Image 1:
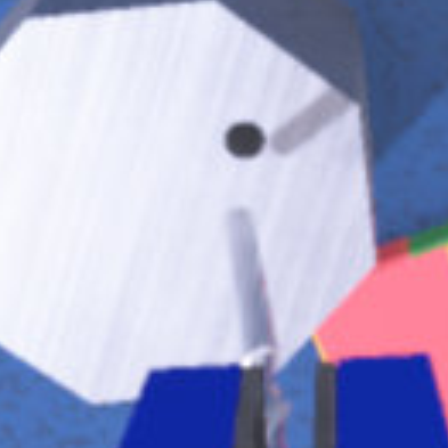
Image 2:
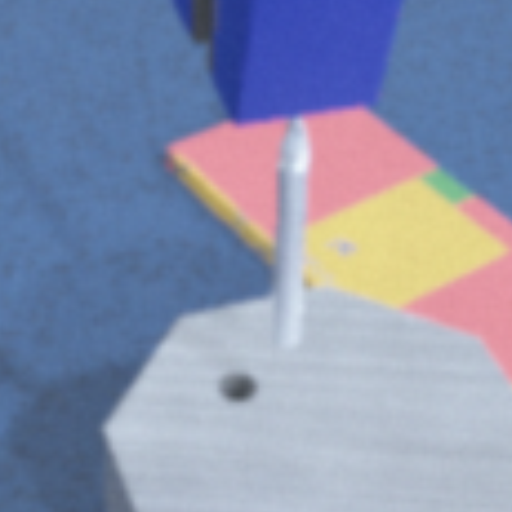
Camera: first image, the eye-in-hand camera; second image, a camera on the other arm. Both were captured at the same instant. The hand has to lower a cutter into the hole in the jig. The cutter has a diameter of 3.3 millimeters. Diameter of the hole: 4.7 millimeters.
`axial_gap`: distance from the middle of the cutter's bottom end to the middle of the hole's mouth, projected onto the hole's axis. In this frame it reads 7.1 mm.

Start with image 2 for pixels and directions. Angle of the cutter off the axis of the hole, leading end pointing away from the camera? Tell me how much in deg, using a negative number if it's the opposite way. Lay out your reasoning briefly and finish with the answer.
Leading end at [285, 341]
20 mm back along its center line: [291, 190]
If it were straight, that would be at [303, 209]
The difference has a component of 19.7 px farther from the camera
At about 6.25 px/mm, that's 19.7 / 6.25 = 3.2 mm
Its tail end leans asin(3.2 / 20) = 9° that way, so its leading end points closer to the camera
=> -9
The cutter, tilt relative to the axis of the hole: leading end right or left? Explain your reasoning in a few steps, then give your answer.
Leading end at [285, 341]
20 mm back along its center line: [291, 190]
If it were straight, that would be at [303, 209]
The difference has a component of 13.3 px left
At about 9.77 px/mm, that's 13.3 / 9.77 = 1.4 mm
Its tail end leans asin(1.4 / 20) = 4° that way, so its leading end points right
=> right
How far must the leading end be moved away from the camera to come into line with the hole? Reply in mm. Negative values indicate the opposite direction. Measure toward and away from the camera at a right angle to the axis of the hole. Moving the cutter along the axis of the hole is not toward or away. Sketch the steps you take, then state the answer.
Image 2: leading end at [285, 341], hole at [237, 386]
Image 1: leading end at [238, 219], hole at [244, 140]
Let g be the gap along the axis, d the offset away from image 2's camera, and s the offset to the right in image 2
s ≈ 4.9 mm
In image 2 it looks 5.7 mm out along the axis: 0.65 g + 0.76 d - 0.02 s = 5.7
In image 1 it looks 0.5 mm across the axis (right is positive): 0.98 d - 0.21 s = 0.5
Solving: g = 7.1 mm, d = 1.6 mm
=> -1.6
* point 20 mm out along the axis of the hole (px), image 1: [228, 248]
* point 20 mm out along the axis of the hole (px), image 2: [249, 264]
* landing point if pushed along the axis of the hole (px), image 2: [280, 381]
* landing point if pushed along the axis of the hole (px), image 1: [243, 182]
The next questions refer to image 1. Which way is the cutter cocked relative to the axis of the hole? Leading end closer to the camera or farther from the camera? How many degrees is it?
2 deg farther
